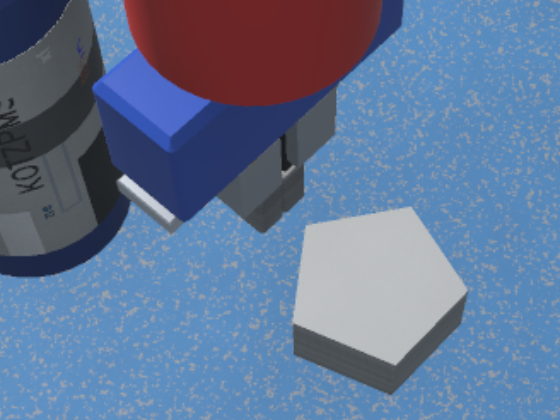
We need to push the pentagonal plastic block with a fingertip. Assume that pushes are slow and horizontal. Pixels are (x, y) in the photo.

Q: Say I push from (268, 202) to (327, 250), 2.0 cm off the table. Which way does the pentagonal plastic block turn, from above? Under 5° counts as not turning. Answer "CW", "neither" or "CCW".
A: neither
